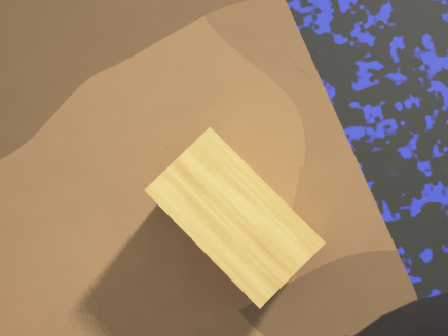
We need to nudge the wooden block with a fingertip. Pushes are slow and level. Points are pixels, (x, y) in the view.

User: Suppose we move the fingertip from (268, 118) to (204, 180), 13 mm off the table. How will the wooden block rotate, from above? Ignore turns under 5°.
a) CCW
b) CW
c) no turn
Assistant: a
